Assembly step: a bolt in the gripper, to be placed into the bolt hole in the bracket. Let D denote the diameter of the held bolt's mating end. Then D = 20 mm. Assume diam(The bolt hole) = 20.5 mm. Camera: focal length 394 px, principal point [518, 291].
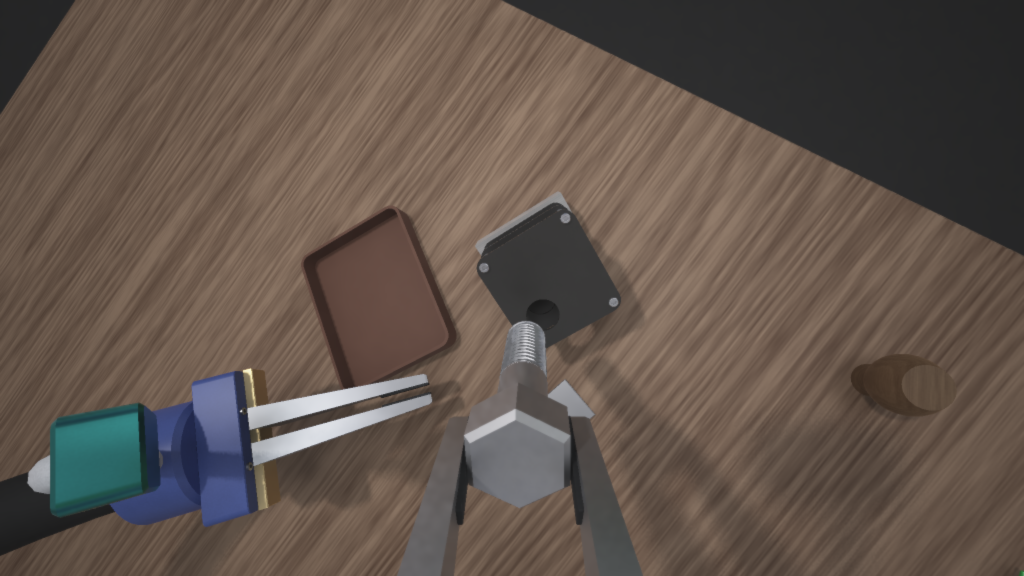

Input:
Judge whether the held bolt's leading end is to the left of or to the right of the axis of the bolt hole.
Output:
Left

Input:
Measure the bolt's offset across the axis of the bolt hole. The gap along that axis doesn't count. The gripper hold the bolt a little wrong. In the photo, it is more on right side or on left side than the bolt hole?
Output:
Left side

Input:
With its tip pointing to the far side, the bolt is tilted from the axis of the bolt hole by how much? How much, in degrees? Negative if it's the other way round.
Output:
-0.2

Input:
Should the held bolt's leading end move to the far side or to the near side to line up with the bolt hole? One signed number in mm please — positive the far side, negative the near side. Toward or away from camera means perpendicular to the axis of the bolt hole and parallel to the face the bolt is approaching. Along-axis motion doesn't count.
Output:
+3.6

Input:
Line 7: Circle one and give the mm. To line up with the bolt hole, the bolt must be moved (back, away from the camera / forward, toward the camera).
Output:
Back, away from the camera, 3.6 mm

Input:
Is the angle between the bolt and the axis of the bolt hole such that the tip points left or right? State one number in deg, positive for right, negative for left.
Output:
+2.8

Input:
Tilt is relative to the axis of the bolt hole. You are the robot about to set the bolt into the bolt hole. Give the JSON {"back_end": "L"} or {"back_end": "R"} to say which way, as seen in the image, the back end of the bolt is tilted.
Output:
{"back_end": "L"}
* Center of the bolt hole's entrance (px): [542, 315]
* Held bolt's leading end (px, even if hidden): [526, 337]
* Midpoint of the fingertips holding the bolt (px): [519, 422]
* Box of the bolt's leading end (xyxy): [508, 321, 543, 353]
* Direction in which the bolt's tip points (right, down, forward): [0.05, -0.30, 0.95]
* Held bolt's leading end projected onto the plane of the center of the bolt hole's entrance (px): [525, 311]
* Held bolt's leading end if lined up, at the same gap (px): [547, 342]
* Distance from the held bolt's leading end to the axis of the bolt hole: 11.1 mm
